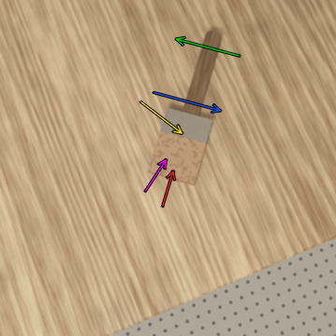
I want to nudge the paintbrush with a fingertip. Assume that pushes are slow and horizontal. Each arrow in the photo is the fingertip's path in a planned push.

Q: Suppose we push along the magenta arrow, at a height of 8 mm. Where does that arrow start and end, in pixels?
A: From (145, 191) to (165, 160)

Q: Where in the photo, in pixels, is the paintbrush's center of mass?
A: (189, 119)

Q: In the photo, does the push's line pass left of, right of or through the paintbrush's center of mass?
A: Through it

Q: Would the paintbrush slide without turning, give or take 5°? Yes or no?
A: Yes
